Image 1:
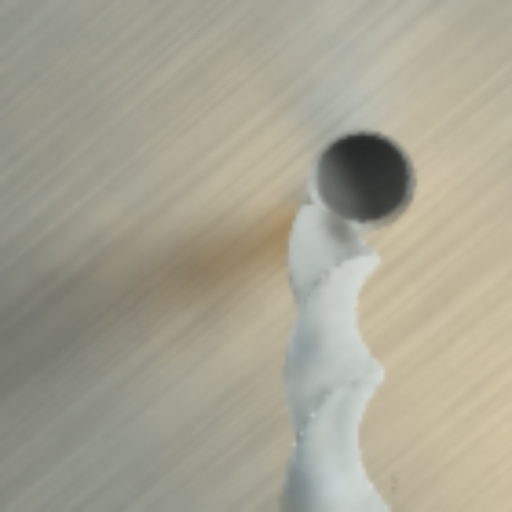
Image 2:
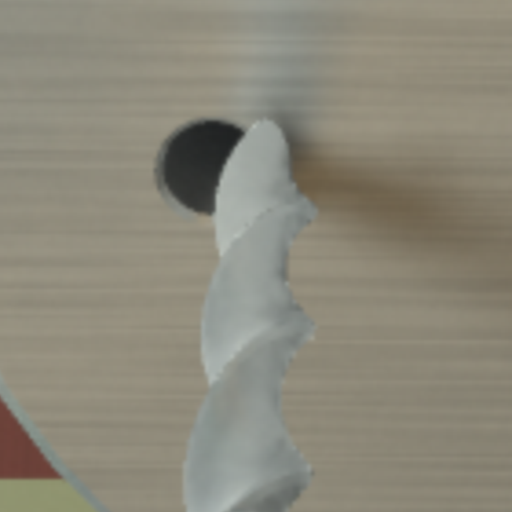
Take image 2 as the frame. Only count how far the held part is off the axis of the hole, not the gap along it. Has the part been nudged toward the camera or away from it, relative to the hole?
Toward it
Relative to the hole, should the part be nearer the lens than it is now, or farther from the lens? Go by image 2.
Farther
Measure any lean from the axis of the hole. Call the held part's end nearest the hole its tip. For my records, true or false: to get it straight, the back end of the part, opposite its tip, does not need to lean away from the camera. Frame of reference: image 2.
False
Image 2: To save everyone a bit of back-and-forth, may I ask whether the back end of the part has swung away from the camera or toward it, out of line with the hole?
Toward
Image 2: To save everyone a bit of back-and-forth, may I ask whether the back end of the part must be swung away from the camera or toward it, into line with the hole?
Away
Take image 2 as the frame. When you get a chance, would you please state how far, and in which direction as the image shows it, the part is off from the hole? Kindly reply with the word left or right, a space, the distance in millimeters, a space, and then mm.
right 2.7 mm
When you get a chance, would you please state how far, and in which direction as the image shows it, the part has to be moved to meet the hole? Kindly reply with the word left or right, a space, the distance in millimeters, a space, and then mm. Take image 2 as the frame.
left 2.7 mm
